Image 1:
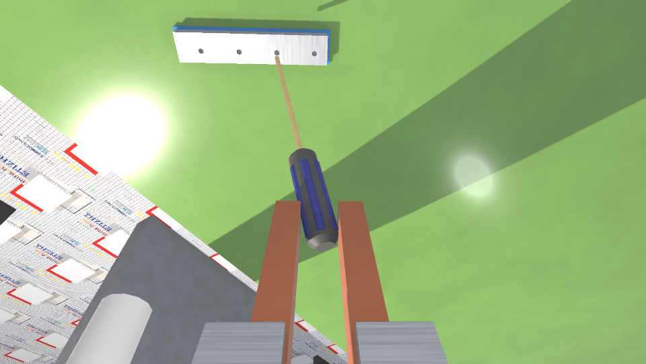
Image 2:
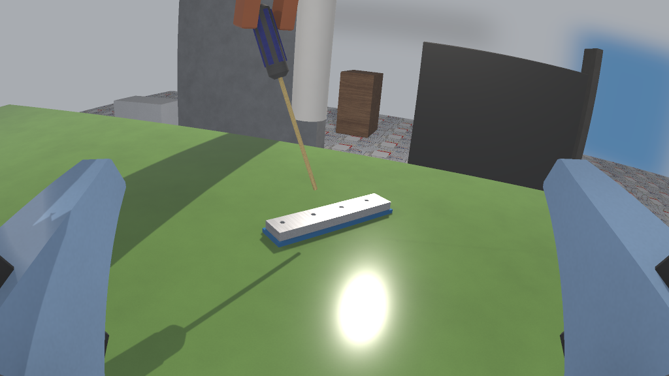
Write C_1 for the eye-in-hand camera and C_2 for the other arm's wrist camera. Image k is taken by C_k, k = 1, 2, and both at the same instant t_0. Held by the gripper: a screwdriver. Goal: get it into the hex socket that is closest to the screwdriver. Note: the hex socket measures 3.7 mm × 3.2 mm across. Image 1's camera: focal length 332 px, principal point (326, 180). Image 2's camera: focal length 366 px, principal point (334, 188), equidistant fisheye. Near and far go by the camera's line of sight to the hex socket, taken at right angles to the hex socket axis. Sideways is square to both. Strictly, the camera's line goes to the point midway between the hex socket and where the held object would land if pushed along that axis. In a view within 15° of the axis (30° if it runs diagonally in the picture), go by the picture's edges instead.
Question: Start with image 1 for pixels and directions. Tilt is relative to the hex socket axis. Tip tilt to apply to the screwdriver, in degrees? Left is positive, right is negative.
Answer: -18°

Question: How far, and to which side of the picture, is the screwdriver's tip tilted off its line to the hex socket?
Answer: 18° to the left

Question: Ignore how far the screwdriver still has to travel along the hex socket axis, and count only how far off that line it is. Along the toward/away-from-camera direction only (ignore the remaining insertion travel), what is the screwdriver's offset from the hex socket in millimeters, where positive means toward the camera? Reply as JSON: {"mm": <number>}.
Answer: {"mm": 5}

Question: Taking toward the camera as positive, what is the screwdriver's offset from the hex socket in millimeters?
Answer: 5 mm

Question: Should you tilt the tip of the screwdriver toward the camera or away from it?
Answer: away

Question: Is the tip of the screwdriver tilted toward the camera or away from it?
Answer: toward
